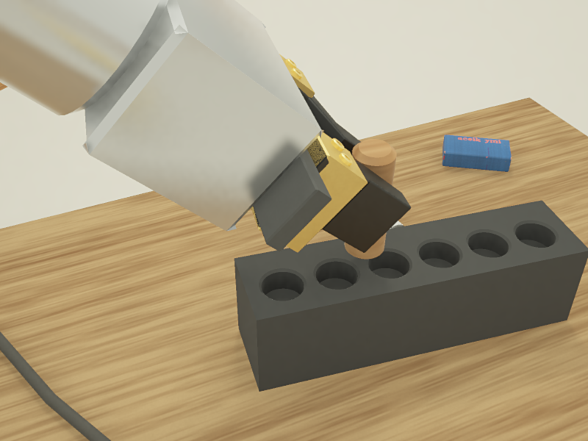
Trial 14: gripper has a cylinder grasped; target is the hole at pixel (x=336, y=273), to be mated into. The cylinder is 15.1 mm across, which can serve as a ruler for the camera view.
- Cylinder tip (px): x=363, y=249
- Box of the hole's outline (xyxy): [315, 259, 357, 287]
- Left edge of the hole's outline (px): x=315, y=271
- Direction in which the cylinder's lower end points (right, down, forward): [-0.01, 0.76, 0.65]
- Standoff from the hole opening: 5.8 mm
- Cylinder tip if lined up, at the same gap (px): x=337, y=261
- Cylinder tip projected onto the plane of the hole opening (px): x=362, y=260

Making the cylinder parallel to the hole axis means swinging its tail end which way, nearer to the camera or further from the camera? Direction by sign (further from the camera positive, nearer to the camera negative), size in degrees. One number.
2.6

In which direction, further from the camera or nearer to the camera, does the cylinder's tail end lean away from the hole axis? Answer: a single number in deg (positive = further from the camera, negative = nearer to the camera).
-2.6

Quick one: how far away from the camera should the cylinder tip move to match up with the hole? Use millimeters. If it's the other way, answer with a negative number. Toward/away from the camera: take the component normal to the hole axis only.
-8.4

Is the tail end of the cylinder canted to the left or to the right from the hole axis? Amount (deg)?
Right, 1.1°
